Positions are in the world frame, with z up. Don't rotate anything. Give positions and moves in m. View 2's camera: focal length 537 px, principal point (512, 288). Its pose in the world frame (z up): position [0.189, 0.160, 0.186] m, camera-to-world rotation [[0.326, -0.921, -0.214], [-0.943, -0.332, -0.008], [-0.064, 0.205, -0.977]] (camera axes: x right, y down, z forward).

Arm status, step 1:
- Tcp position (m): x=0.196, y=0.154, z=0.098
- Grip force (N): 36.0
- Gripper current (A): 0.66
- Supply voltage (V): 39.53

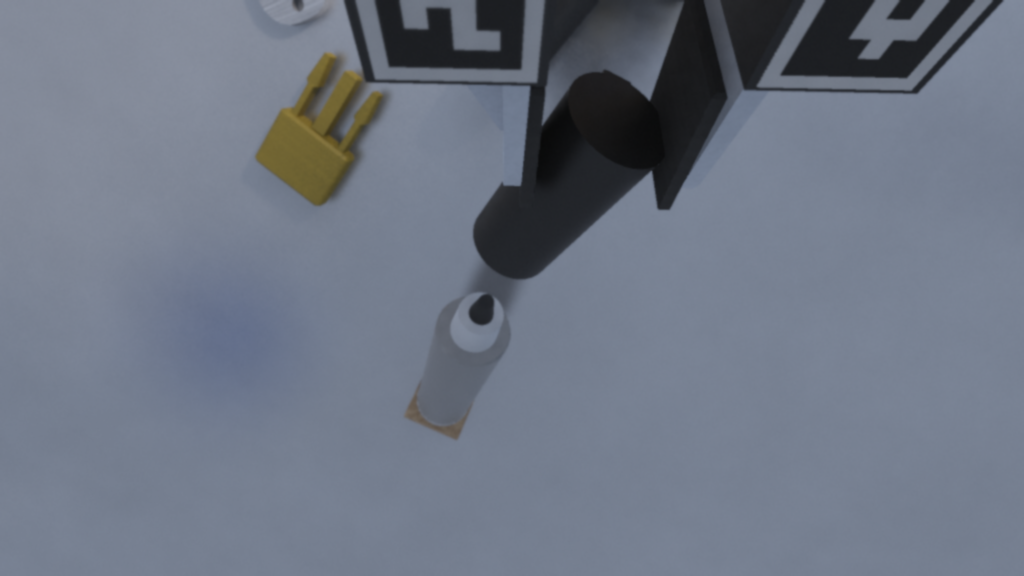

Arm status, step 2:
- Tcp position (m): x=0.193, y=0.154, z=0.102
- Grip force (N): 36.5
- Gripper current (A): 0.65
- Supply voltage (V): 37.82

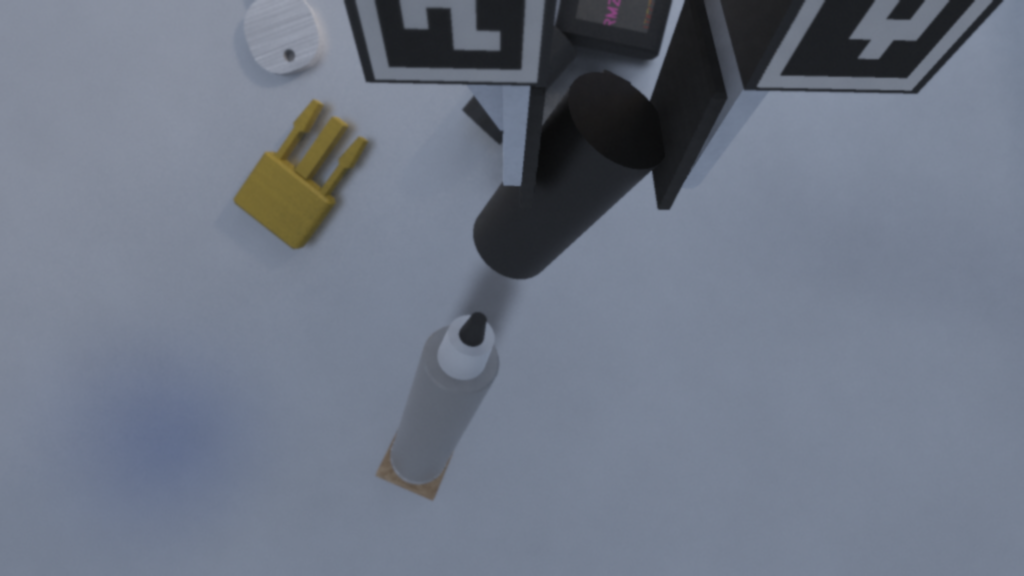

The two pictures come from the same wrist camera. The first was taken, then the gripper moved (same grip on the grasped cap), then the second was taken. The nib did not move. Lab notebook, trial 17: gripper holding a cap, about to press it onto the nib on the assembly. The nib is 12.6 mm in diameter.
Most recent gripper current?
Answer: 0.65 A
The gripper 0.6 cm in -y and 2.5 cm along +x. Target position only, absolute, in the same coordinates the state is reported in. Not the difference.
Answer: x=0.218, y=0.148, z=0.102
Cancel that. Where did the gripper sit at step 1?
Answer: x=0.196, y=0.154, z=0.098
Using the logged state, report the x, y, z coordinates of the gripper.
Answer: x=0.193, y=0.154, z=0.102
